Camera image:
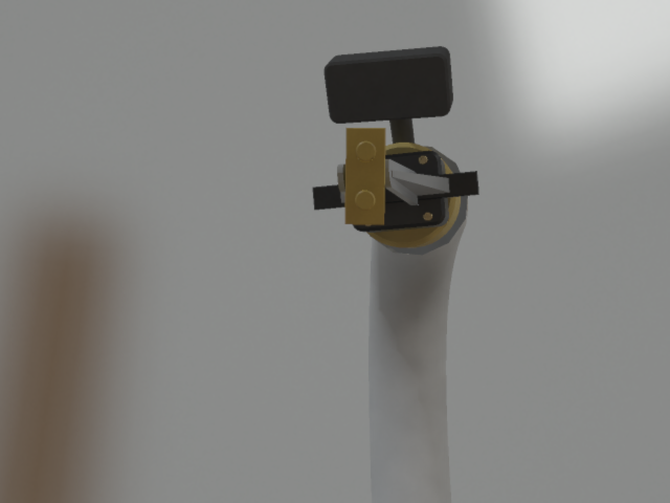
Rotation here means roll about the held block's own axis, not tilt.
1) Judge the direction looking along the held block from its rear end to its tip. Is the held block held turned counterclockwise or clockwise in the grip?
counterclockwise
